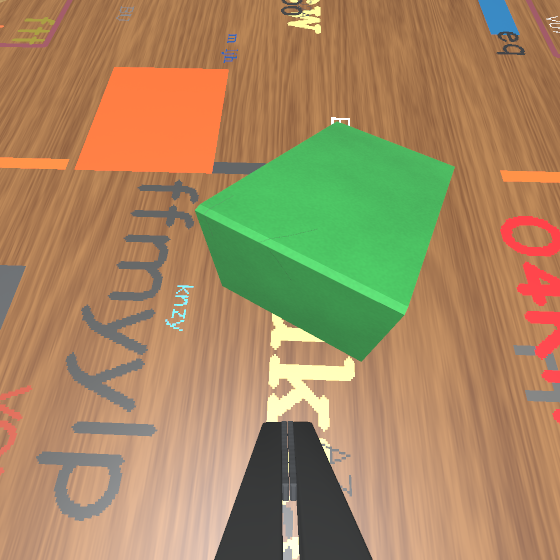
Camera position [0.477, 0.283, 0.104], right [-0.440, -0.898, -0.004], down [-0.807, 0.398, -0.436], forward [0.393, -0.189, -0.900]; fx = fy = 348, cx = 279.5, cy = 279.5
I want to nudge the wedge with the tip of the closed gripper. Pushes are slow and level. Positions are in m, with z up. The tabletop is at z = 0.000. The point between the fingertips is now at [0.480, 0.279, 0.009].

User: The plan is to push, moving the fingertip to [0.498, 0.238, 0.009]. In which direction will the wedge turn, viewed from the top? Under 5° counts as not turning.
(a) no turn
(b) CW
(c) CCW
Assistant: c

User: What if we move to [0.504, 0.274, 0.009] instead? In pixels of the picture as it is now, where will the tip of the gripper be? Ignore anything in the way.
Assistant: [267, 336]

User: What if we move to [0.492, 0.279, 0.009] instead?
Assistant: [266, 383]

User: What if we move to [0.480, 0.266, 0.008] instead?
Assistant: [331, 403]

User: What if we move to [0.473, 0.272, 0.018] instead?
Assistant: [330, 441]

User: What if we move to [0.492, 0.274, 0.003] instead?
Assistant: [284, 379]
